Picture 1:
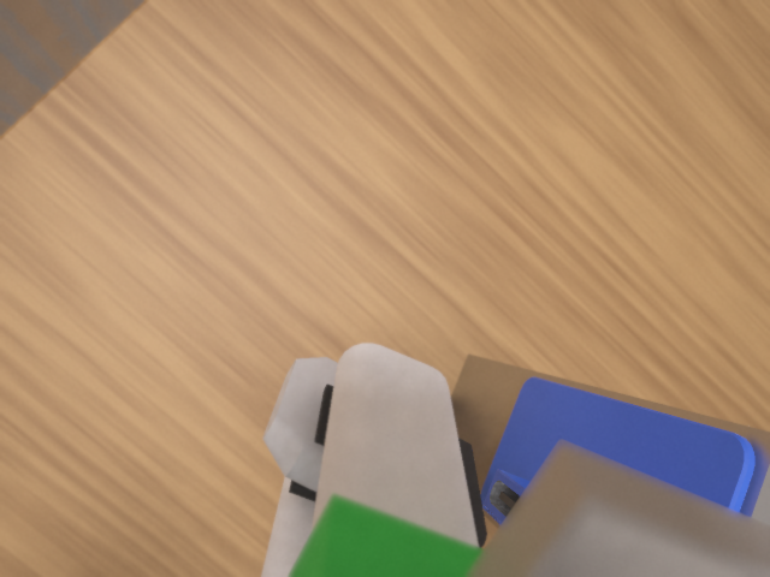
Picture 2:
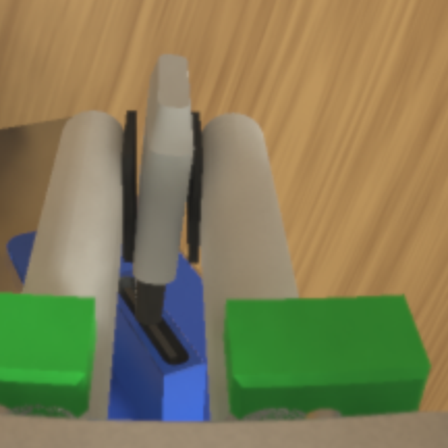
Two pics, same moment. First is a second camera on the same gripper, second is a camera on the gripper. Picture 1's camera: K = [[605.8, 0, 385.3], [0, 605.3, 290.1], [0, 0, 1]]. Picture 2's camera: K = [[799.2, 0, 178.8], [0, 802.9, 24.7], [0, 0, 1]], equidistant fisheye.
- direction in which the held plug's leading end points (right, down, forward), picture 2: [-0.12, 0.94, 0.31]
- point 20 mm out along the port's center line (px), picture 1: (432, 478)
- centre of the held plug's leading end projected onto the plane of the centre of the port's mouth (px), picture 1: (518, 511)
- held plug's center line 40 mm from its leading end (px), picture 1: (300, 405)

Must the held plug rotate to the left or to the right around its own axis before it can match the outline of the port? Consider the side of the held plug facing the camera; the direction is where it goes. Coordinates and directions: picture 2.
right

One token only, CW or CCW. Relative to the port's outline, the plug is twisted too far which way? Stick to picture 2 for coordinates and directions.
CW
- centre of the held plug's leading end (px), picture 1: (472, 493)

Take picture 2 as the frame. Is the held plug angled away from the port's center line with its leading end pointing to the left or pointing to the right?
left

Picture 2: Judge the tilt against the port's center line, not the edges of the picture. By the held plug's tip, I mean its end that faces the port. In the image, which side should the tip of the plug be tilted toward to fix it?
Right
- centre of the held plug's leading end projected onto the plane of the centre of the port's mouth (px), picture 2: (149, 317)
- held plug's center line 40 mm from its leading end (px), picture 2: (170, 101)
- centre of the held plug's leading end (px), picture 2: (149, 278)
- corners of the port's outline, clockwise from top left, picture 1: (496, 477), (557, 525), (546, 554), (487, 500)
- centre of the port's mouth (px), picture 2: (149, 317)
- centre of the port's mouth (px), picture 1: (518, 511)

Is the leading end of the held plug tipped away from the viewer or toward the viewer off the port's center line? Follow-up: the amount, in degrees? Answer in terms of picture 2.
toward, 2°

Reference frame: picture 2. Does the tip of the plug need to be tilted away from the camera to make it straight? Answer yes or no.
yes
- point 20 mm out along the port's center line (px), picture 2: (149, 242)

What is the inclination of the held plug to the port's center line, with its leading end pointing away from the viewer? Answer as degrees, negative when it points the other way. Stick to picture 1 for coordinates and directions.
1
